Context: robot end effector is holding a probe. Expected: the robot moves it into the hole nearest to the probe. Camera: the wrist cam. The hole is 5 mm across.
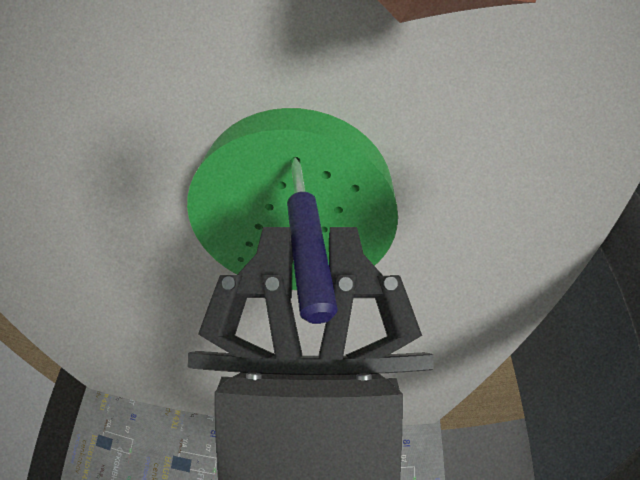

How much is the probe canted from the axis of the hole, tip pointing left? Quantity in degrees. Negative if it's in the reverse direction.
11

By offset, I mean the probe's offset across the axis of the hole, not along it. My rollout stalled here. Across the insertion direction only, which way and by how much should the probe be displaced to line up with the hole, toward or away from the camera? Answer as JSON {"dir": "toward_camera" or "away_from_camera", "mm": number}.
{"dir": "away_from_camera", "mm": 3}

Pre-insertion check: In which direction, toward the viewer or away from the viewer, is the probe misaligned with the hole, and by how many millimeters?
Toward the viewer, 3 mm

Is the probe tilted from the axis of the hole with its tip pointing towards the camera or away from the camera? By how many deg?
towards, 1°

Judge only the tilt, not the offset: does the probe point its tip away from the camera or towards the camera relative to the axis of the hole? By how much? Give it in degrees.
towards, 1°
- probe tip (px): (295, 158)
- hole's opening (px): (295, 161)
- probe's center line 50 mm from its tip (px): (306, 234)
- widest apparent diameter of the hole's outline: 10 px
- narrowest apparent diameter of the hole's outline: 8 px
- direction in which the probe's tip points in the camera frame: [-0.14, -0.75, 0.65]
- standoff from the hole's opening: 2 mm
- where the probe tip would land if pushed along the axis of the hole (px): (295, 156)
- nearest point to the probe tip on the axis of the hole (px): (295, 162)
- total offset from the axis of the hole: 3 mm
